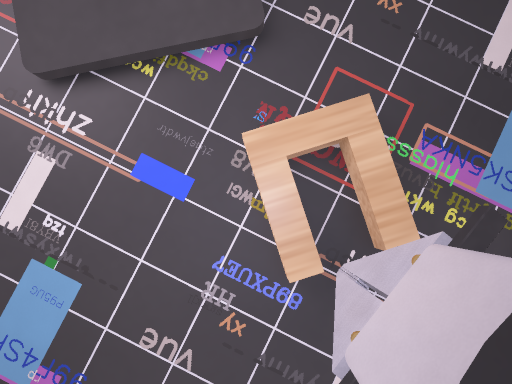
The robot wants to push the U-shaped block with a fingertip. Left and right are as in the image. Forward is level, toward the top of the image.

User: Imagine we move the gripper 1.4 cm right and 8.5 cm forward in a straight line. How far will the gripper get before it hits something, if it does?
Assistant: About 3.8 cm
